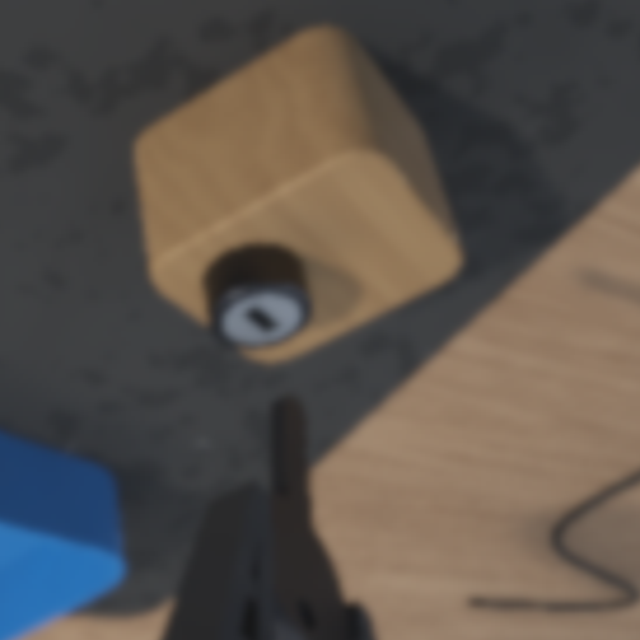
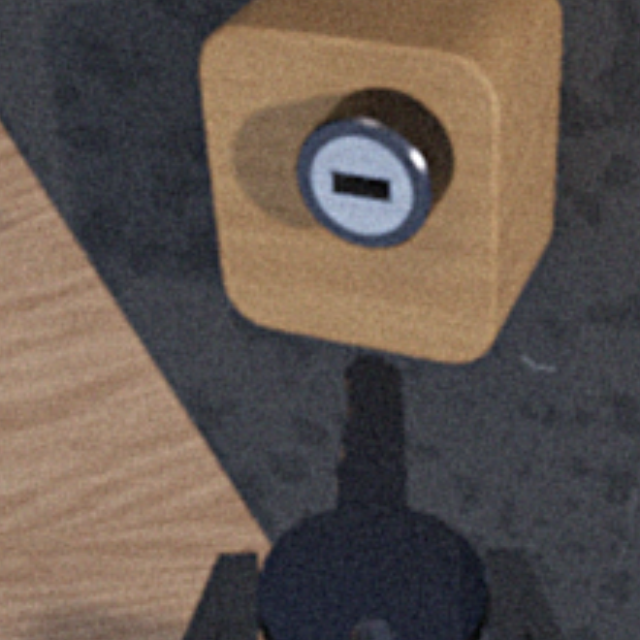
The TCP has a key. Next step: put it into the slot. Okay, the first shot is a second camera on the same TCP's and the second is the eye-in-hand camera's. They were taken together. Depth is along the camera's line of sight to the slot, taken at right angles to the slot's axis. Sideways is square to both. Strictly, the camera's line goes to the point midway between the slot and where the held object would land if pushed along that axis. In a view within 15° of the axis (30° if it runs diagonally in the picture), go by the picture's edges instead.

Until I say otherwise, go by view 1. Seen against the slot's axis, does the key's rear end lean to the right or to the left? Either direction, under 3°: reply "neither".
left
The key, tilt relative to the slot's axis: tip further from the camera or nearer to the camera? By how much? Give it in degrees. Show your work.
If it were straight, the key would be seen about 59° from end-on
It's seen about 38° from end-on
Its rear end leans 59 - 38 = 21° nearer to the camera, so its tip points further from the camera
So: further, 21°
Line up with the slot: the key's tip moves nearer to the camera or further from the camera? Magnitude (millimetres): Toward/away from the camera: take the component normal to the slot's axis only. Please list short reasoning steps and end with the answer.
View 1: tip at (291, 403), slot at (261, 319)
View 2: tip at (369, 363), slot at (361, 186)
Let g be the gap along the axis, d the offset away from view 1's camera, and s the offset to the right in view 1
s ≈ 2.0 mm
In view 1 it looks 12.8 mm out along the axis: 0.81 g + 0.59 d = 12.8
In view 2 it looks 12.9 mm across the axis (right is positive): -0.99 d + 0.17 s = 12.9
Solving: g = 25.0 mm, d = -12.7 mm
So: further, 12.7 mm
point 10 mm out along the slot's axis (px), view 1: (271, 368)
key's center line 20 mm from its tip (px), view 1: (292, 496)
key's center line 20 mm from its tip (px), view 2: (370, 487)
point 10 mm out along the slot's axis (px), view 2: (330, 225)
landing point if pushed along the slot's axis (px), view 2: (442, 252)
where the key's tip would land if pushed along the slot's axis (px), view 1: (264, 270)
